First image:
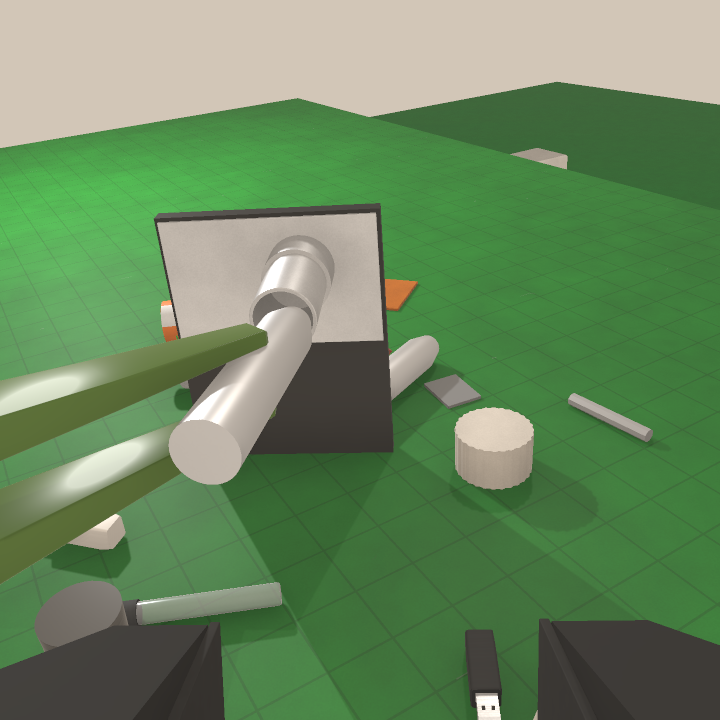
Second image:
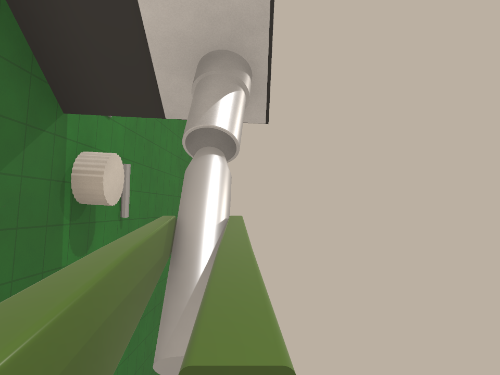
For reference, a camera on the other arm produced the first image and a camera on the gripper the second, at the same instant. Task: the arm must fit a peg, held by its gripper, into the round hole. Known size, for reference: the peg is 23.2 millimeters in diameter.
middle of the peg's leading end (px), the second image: x=210, y=158
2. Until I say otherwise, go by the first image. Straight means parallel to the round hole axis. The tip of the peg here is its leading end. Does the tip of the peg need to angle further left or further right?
Further left
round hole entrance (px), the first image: x=282, y=319
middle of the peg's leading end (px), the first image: x=293, y=323
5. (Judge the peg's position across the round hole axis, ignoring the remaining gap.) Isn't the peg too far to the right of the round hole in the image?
Yes
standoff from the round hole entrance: 4 mm
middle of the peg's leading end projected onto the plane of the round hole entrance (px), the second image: x=211, y=153
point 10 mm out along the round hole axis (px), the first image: x=279, y=329
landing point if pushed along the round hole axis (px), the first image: x=294, y=319
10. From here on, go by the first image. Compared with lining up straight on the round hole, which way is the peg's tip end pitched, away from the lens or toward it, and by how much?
Away from the lens, 2°
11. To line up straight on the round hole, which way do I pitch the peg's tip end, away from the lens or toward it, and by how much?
Toward the lens, 2°
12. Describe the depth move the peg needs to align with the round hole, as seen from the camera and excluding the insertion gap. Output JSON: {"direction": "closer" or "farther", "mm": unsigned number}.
{"direction": "farther", "mm": 2}
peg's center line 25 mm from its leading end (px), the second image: x=206, y=193
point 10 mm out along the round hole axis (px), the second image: x=208, y=161
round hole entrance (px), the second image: x=210, y=146
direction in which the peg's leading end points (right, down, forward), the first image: [0.18, -0.42, 0.89]
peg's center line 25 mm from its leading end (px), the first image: x=277, y=347
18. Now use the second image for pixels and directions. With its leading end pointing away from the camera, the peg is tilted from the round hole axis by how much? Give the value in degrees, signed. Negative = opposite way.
+7
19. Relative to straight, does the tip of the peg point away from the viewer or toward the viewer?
away
